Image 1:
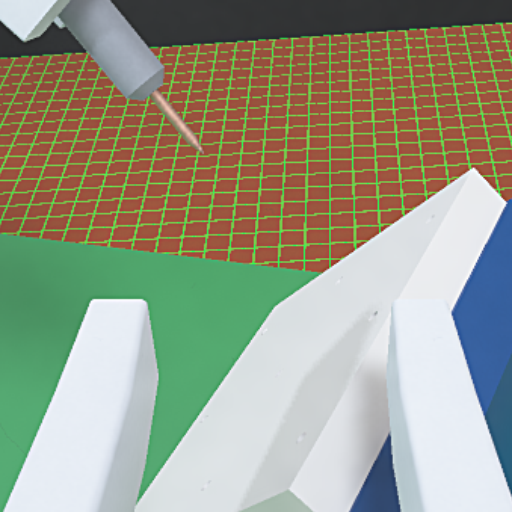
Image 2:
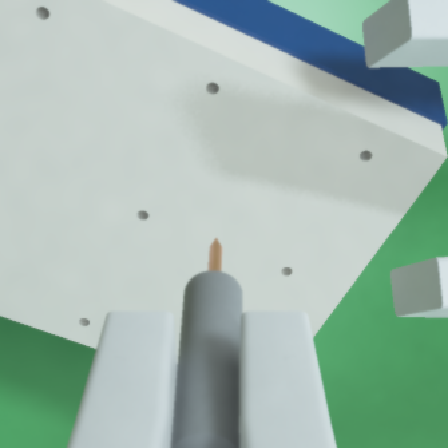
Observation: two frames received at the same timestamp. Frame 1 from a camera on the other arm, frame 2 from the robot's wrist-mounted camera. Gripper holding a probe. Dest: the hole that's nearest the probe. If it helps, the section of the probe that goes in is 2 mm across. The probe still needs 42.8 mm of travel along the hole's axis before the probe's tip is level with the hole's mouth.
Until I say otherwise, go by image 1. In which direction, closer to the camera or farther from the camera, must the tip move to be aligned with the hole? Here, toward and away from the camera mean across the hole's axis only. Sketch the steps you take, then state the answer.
Image 1: tip at x=203, y=153, hole at x=373, y=316
Image 2: tip at x=216, y=238, hole at x=212, y=88
Let g be the gap along the axis, d the offset away from image 1's camera, and s the offset downward in image 1
s ≈ 0.5 mm
In image 1 it looks 41.0 mm out along the axis: 0.97 g + 0.25 d = 41.0
In image 2 it looks 1.6 mm across the axis (right is positive): -0.93 d + 0.38 s = 1.6
Solving: g = 42.7 mm, d = -1.5 mm
Answer: Farther
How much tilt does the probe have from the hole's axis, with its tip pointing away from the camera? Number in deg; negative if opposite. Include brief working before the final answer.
If it were straight, the probe would be seen about 89° from end-on
It's seen about 87° from end-on
Its back end leans 89 - 87 = 2° closer to the camera, so its tip points farther from the camera
Answer: 2
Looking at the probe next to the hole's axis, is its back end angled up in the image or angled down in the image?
Up
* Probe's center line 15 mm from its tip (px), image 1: x=146, y=83
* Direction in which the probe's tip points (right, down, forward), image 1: [0.62, 0.74, 0.27]
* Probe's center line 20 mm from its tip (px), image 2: x=212, y=315
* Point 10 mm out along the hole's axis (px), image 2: x=211, y=119
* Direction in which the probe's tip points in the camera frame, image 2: [-0.01, -0.62, 0.79]
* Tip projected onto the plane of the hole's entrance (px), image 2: x=221, y=88
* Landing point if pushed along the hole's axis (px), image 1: x=372, y=319
